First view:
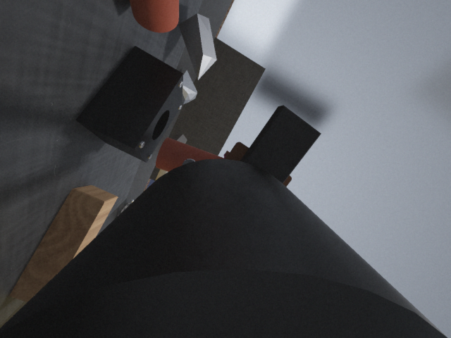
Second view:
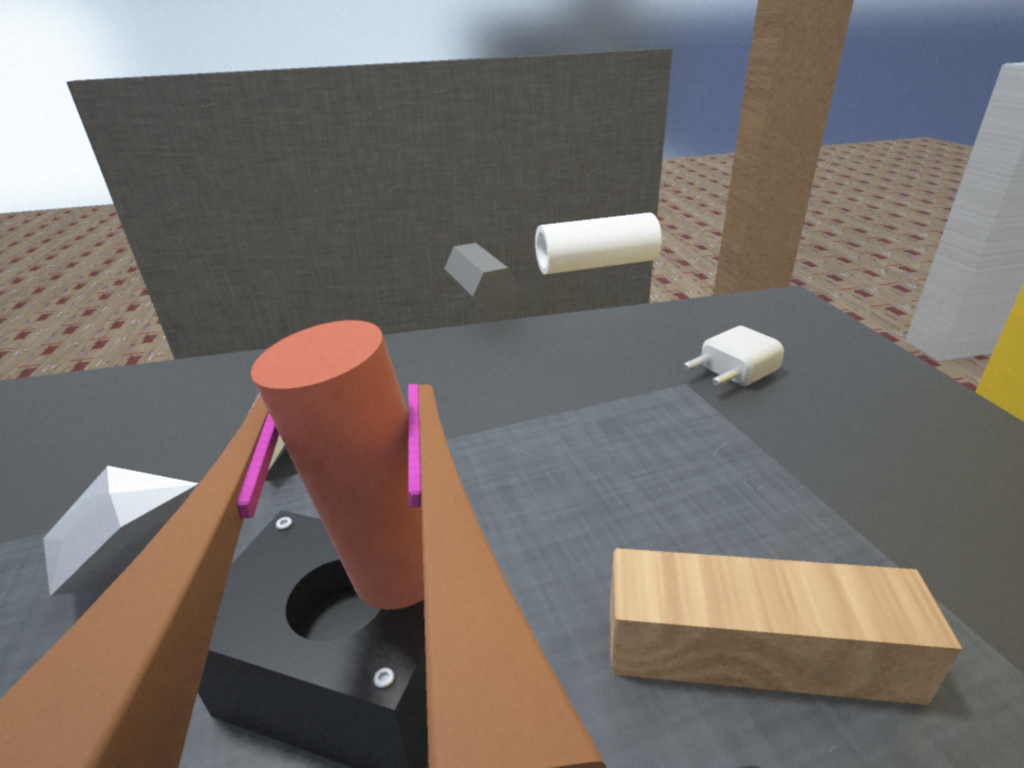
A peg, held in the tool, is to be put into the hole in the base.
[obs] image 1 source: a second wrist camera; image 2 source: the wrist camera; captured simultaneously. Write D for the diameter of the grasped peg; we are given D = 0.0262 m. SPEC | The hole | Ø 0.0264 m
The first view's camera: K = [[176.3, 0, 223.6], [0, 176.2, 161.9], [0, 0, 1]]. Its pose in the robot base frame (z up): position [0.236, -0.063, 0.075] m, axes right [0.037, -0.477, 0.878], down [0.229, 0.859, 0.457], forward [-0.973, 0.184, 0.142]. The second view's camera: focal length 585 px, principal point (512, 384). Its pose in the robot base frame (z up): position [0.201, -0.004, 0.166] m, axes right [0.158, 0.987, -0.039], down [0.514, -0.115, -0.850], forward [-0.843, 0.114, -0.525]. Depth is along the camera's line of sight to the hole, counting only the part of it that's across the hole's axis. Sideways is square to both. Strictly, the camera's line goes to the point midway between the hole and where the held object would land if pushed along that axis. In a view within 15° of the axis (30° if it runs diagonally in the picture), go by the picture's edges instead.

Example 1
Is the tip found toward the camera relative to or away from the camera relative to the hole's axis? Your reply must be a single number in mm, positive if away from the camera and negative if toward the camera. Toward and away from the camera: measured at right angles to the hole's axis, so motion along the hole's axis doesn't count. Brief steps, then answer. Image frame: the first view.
The first view: tip at (162, 152), hole at (161, 125)
The second view: tip at (403, 565), hole at (336, 596)
Let g be the gap along the axis, d the offset away from the first view's camera, and s the offset downward in the first view
s ≈ 19.0 mm
In the first view it looks 10.3 mm out along the axis: 0.97 g + 0.25 d - 0.02 s = 10.3
In the second view it looks 17.6 mm across the axis (right is positive): 0.51 d + 0.86 s = 17.6
Solving: g = 10.4 mm, d = 2.5 mm
Answer: 2.5
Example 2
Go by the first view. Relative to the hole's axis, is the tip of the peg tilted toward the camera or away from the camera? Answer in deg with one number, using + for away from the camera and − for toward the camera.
2
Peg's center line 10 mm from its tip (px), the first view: (174, 156)
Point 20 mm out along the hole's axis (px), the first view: (184, 137)
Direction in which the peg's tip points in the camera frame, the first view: [-0.93, -0.34, -0.12]
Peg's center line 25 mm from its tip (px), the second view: (375, 494)
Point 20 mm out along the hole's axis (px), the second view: (321, 543)
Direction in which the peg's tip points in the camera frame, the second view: [0.17, 0.83, 0.53]
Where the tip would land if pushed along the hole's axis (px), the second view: (408, 591)
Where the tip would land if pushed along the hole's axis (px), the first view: (150, 146)
